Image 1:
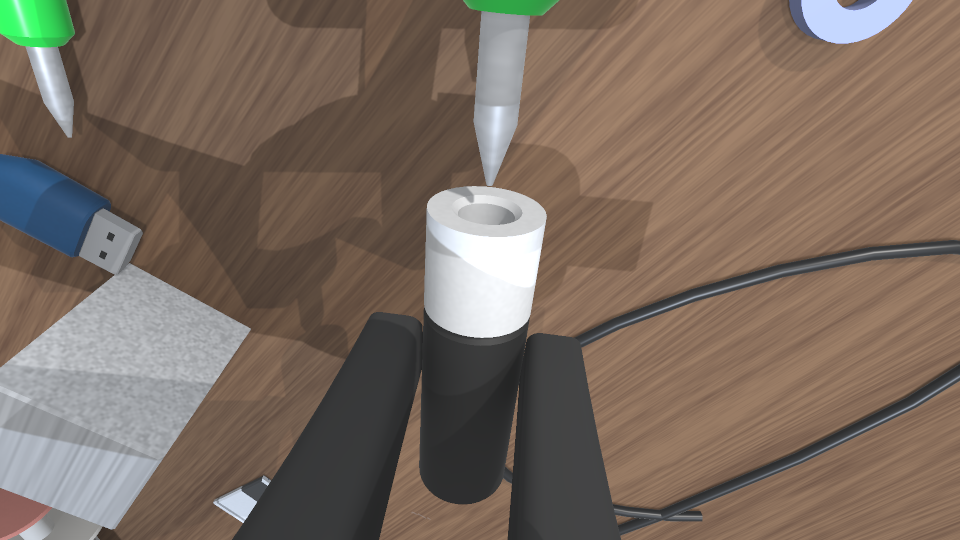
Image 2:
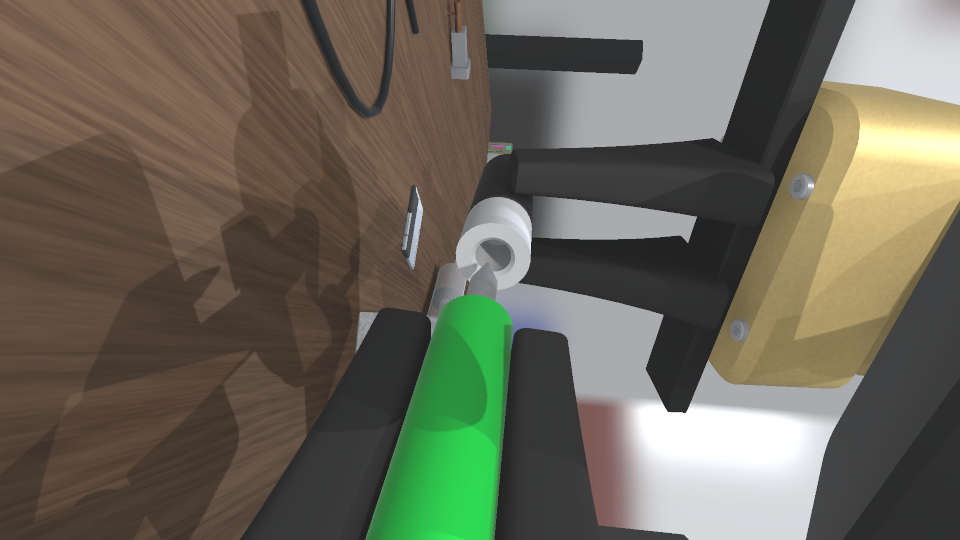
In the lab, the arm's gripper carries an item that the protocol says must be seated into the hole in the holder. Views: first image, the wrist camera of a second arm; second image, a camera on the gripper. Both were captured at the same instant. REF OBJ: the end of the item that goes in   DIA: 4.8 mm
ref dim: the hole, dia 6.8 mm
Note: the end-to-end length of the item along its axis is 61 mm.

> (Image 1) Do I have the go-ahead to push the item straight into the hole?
Yes. It's lined up and straight, so guide it straight in.
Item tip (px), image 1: (489, 184)
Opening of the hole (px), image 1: (487, 209)
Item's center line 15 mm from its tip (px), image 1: (502, 44)
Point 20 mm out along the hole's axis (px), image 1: (505, 20)
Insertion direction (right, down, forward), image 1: [-0.08, 0.85, 0.51]
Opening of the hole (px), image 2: (492, 257)
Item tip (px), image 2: (487, 264)
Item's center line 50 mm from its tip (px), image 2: (437, 509)
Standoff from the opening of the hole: 2.8 mm
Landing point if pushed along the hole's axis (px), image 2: (489, 257)
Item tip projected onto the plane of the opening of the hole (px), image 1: (487, 206)
